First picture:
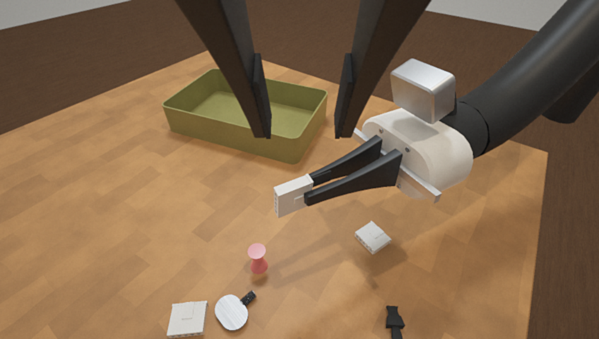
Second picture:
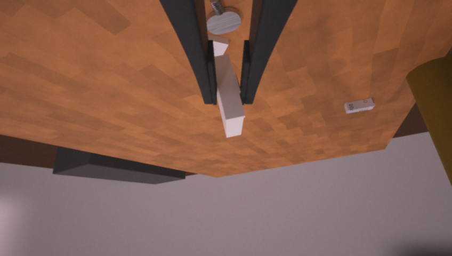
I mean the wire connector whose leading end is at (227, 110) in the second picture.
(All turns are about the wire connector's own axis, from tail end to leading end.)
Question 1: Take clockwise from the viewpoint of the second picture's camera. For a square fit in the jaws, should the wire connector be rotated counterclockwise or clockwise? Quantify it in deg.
12.7° clockwise
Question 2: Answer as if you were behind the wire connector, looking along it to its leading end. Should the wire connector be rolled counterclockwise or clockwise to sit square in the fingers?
Clockwise
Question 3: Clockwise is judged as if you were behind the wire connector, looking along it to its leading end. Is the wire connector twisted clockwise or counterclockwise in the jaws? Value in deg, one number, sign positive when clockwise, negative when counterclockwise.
-12.7
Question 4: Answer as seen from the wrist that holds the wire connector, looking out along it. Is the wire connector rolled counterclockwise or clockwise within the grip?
Counterclockwise
